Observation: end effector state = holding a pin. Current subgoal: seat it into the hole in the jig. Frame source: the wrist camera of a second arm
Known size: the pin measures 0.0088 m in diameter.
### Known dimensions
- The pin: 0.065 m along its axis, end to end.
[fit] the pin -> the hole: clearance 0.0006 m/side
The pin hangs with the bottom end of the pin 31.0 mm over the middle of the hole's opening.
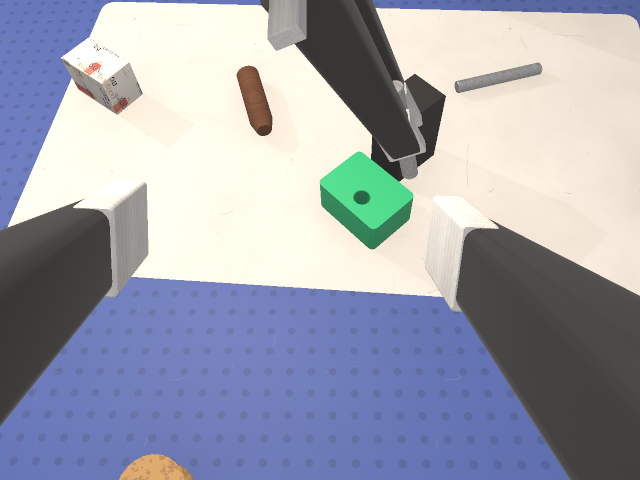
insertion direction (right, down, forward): [0.04, 0.51, 0.86]
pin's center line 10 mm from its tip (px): [408, 161]
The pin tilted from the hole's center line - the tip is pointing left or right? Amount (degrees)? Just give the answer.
right, 12°
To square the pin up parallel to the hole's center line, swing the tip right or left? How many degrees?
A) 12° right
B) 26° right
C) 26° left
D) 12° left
D
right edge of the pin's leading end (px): [417, 173]
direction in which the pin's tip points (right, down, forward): [0.24, 0.53, 0.81]
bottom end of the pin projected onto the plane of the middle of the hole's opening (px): [405, 204]
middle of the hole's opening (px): [362, 197]
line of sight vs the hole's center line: 34°
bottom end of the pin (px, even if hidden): [410, 173]
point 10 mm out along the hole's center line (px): [362, 187]
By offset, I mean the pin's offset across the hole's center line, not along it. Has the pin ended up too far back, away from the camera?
No
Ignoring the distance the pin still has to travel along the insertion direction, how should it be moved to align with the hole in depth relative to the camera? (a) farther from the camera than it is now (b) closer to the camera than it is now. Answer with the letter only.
a
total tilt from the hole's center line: 12°
